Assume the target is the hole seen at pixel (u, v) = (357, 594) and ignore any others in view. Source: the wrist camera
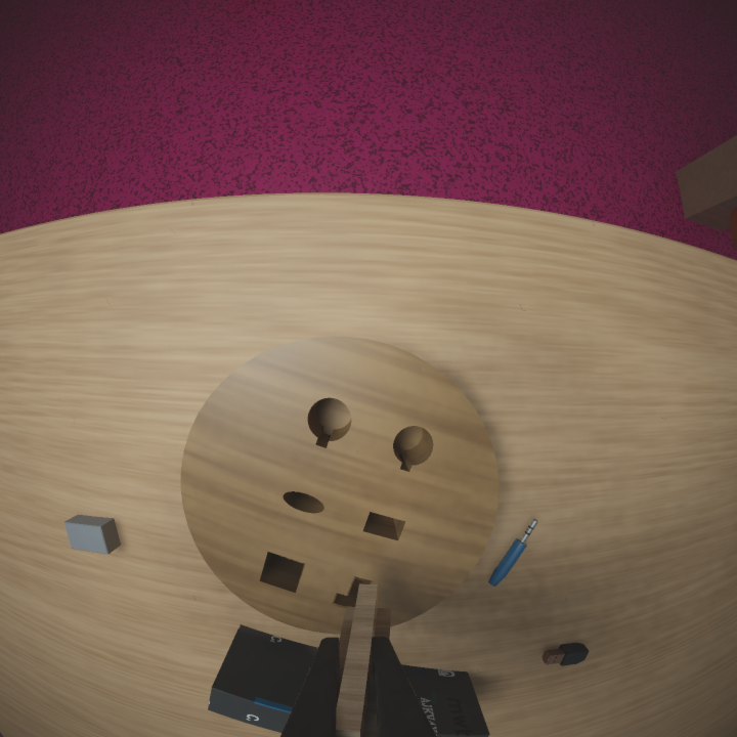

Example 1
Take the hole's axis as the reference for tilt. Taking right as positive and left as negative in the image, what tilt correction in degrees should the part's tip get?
-6°
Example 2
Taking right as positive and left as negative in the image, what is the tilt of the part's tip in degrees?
6°
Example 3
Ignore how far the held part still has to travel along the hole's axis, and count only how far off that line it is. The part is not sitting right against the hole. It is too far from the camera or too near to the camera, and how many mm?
Too near to the camera, by 18.4 mm.
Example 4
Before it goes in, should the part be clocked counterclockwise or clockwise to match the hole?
clockwise
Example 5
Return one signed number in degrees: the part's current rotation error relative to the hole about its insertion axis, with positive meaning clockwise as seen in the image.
-18
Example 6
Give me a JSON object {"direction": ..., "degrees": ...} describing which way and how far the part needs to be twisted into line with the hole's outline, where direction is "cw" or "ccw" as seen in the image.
{"direction": "cw", "degrees": 18}
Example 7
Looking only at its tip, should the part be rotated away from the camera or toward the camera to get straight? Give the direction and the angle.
Away from the camera, 5°
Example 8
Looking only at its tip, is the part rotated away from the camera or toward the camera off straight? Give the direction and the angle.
Toward the camera, 5°
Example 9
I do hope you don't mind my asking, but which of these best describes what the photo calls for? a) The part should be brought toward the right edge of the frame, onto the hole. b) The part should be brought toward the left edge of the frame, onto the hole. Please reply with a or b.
b
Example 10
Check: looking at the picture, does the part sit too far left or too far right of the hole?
Too far right
